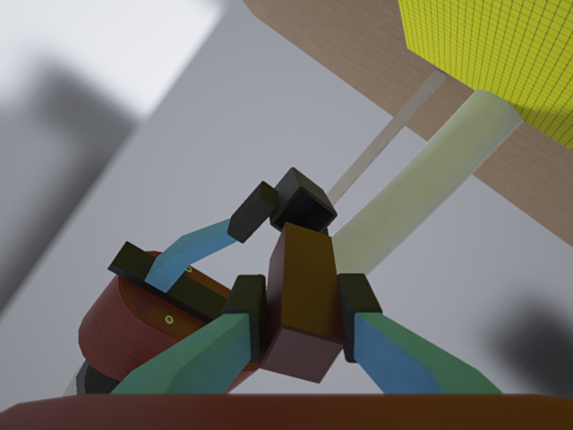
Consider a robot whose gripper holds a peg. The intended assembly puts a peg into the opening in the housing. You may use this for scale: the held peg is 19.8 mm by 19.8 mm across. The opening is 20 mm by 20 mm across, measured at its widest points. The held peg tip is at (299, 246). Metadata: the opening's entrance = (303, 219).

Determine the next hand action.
Swing the peg's tail end 9° right and 5° to the near side, pivoting on its tip. Turn it 19° clockwise, as seen from its tail end. Shift the peg 5.5 mm right and 3.3 mm to the near side. Then slide it straight in.

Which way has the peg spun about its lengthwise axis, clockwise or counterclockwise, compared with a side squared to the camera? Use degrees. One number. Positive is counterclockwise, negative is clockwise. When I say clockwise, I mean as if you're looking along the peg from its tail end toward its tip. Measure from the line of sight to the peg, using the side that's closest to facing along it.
-22

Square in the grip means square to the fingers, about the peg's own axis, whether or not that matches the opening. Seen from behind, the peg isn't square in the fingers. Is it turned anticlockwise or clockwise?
clockwise

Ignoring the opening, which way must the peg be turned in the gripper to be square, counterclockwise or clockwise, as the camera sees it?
It must be turned counterclockwise in the gripper.
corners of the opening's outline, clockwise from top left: (301, 189), (334, 214), (306, 246), (273, 223)
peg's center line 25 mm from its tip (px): (300, 287)
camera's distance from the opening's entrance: 16.9 cm
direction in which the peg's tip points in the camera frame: [0.02, -0.50, 0.87]
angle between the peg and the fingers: 18°
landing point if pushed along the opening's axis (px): (294, 228)
